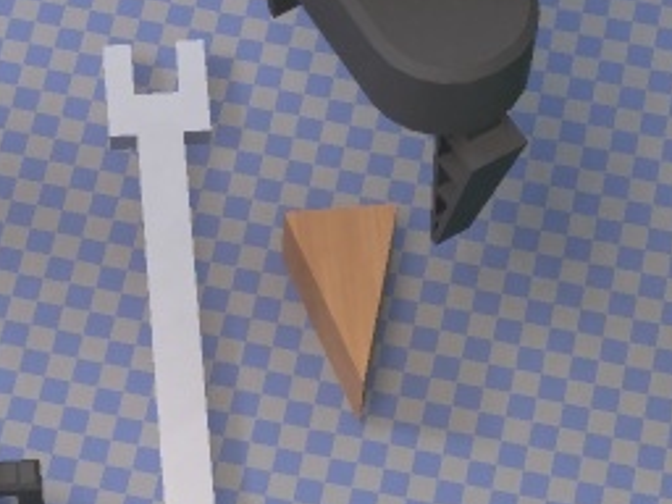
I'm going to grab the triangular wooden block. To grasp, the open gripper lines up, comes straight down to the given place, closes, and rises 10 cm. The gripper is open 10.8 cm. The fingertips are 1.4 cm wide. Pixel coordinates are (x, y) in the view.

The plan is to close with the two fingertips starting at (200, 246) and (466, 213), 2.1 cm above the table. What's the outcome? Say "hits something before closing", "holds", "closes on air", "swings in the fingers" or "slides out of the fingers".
holds
